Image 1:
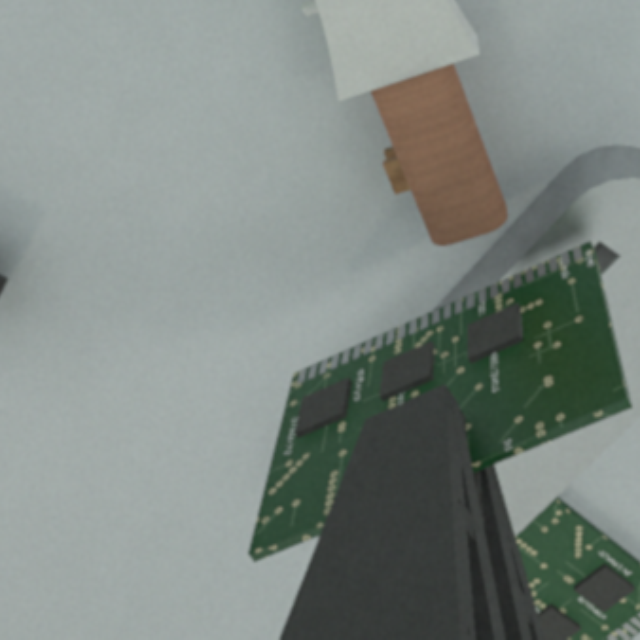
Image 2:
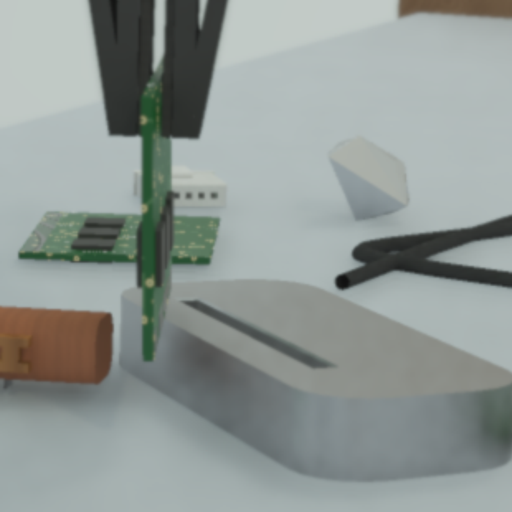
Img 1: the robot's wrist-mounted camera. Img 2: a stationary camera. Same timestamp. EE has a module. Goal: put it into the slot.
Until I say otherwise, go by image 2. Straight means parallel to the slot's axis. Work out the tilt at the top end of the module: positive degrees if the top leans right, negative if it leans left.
-2°

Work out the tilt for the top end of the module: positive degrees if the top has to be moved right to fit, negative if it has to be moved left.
+2°

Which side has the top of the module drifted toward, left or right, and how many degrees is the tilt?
Left, 2°

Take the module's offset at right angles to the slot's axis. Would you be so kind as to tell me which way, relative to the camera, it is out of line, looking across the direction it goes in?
Toward the camera

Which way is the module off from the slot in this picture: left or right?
left
